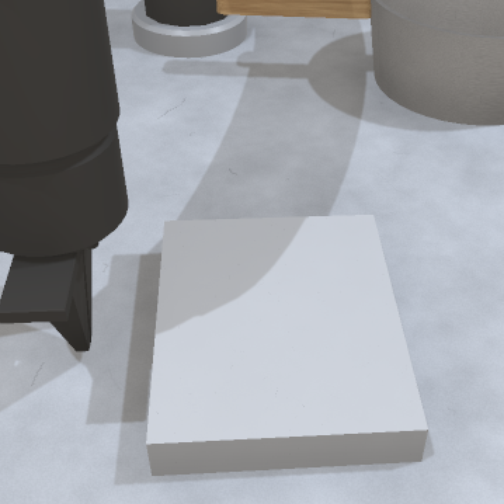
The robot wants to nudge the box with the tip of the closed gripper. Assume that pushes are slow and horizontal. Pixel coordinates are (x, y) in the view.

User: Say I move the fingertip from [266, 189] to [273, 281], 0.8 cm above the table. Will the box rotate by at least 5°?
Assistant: No.

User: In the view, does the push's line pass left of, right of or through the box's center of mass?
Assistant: Through it

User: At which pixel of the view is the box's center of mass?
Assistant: [278, 327]
